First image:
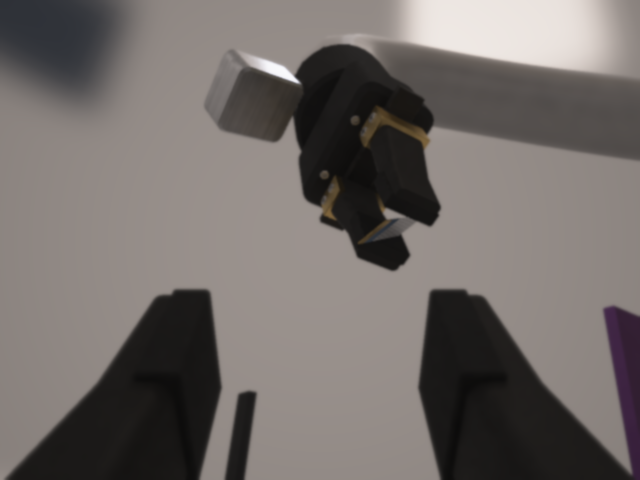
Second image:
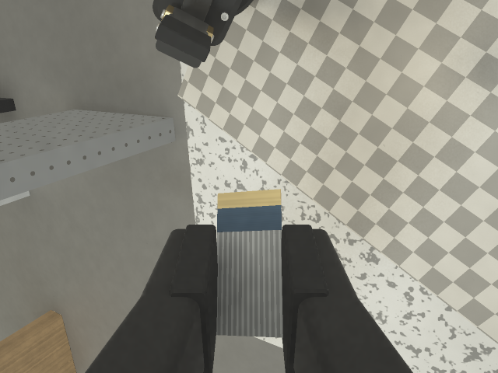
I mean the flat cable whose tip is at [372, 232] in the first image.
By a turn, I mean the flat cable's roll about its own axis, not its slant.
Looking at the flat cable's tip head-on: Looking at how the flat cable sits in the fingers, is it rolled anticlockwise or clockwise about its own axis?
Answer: Clockwise
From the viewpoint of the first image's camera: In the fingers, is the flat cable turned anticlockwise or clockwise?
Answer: Clockwise
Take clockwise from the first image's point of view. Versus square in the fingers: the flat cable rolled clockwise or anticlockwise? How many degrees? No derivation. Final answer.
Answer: Clockwise, 16.8°
